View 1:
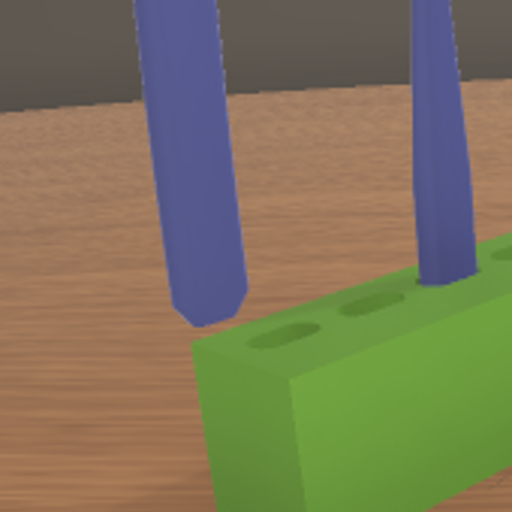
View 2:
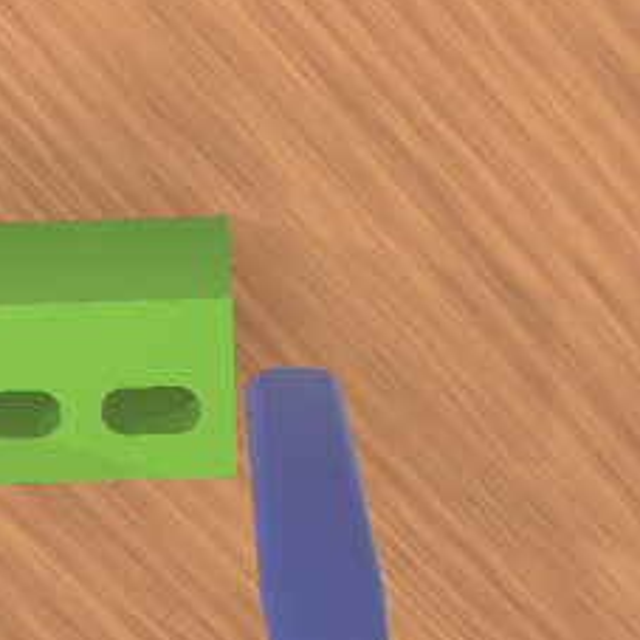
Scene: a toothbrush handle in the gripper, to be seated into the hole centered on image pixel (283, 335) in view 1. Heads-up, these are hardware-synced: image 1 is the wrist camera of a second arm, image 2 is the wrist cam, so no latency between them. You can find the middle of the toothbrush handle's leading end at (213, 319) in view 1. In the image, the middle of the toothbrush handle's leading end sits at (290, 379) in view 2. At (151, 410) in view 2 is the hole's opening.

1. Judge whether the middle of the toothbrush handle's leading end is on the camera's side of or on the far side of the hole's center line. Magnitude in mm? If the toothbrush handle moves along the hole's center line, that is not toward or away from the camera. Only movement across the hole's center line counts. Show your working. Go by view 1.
View 1: leading end at (213, 319), hole at (283, 335)
View 2: leading end at (290, 379), hole at (151, 410)
Let g be the gap along the axis, d the offset away from view 1's camera, and s the offset to the right in view 1
s ≈ -12.3 mm
In view 1 it looks 4.2 mm out along the axis: 0.95 g + 0.33 d + 0.01 s = 4.2
In view 2 it looks -5.8 mm out along the axis: 0.46 g + 0.78 d - 0.42 s = -5.8
Solving: g = 11.9 mm, d = -21.1 mm
=> 21.1 mm to the camera's side
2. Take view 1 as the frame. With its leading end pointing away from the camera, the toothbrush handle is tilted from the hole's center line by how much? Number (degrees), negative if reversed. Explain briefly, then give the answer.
If it were straight, the toothbrush handle would be seen about 72° from end-on
It's seen about 73° from end-on
Its rear end leans 73 - 72 = 1° away from the camera, so its leading end points towards the camera
=> -1
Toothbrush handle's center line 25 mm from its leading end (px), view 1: (194, 176)
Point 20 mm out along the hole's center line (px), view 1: (272, 234)
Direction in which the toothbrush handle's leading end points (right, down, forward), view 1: [0.06, 0.96, 0.29]
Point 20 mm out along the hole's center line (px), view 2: (148, 473)
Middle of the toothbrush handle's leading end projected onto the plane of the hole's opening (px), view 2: (285, 345)
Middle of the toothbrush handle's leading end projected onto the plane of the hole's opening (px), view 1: (222, 383)
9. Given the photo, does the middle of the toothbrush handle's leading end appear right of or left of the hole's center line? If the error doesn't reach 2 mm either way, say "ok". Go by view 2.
Right
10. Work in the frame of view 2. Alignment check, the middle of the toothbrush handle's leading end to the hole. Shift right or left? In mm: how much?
22.1 mm left
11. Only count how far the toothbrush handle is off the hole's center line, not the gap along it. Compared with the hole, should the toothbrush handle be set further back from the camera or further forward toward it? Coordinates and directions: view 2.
Further back
